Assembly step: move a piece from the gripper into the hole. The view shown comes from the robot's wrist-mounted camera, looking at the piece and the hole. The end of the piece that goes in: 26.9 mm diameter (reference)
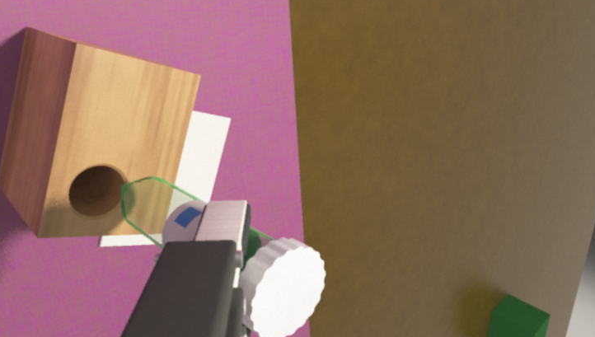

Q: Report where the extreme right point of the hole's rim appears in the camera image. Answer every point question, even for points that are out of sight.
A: [125, 183]

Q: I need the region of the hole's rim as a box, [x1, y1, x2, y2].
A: [69, 166, 125, 217]

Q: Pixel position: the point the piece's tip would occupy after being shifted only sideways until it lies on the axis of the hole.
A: [101, 194]

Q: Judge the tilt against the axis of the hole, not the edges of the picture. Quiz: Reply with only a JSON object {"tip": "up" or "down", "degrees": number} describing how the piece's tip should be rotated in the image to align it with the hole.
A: {"tip": "up", "degrees": 3}

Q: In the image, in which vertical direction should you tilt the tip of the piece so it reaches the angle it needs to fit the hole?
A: Up

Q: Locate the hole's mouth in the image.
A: [98, 192]

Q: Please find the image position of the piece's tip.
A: [127, 189]

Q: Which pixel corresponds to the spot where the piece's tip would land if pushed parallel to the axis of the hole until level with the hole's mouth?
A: [124, 187]

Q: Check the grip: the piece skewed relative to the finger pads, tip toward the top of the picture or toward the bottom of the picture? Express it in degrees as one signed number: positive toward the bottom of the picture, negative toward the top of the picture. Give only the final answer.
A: 3

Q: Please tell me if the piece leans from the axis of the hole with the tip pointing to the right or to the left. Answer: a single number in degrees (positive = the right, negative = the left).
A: -1

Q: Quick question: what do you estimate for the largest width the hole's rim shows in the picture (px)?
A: 58

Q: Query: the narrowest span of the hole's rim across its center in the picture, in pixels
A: 48

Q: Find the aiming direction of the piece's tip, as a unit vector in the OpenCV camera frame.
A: [-0.71, -0.23, 0.67]
